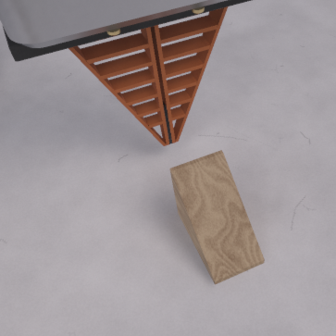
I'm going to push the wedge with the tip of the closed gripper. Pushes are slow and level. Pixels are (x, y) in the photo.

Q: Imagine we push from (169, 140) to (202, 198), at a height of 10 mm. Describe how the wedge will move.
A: It slides along with almost no turn.
